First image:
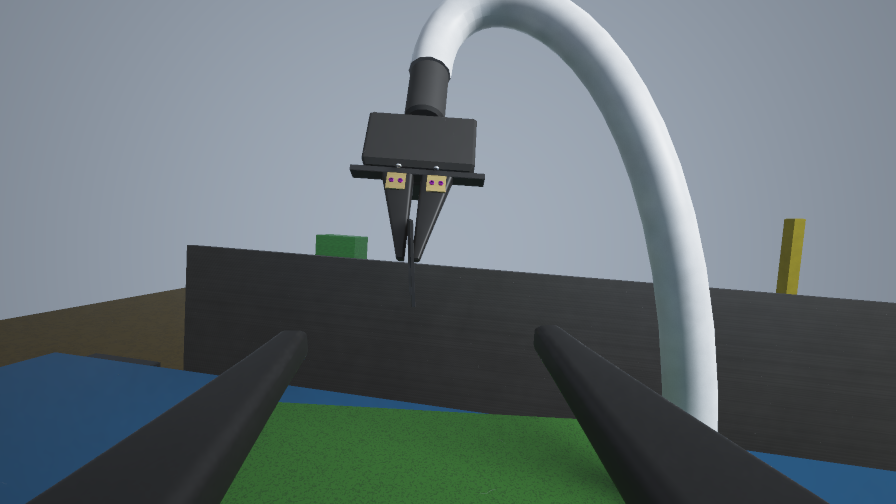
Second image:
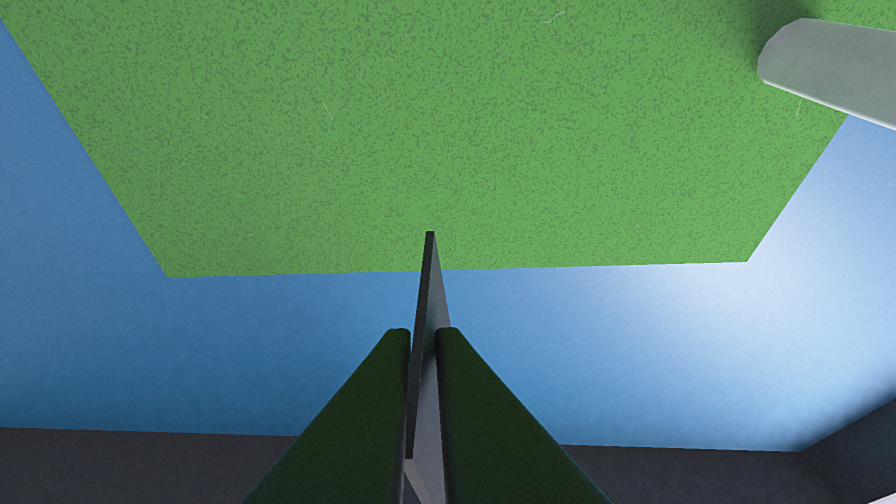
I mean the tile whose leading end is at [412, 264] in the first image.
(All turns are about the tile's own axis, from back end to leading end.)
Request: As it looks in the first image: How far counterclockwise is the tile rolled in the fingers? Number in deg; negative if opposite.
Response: 5
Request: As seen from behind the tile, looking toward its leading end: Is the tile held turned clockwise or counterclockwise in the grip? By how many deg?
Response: 5° clockwise
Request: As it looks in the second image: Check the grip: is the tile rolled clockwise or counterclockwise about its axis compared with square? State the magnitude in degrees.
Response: 5° clockwise
